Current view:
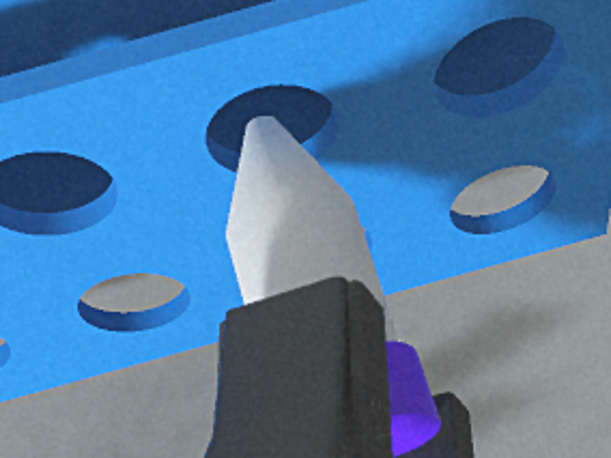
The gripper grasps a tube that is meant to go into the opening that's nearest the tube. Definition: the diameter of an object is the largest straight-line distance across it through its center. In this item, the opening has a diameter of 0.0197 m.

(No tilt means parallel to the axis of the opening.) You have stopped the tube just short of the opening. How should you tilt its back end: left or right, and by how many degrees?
Left, 2.9°
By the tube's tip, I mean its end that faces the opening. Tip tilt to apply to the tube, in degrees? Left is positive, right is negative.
-2.9°
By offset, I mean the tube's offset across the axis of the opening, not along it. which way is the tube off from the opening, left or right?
left
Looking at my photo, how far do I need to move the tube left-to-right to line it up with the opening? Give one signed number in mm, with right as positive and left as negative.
+1 mm
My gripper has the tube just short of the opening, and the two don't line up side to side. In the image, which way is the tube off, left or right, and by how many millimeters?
Left, 1 mm
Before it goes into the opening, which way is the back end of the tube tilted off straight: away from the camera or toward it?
The back end is tilted 5.1° away from the camera.
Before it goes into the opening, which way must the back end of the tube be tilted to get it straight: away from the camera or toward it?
The back end must be tilted 5.1° toward the camera.
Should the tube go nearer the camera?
No
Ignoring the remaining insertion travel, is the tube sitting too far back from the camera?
No.
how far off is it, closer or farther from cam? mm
closer, 4 mm
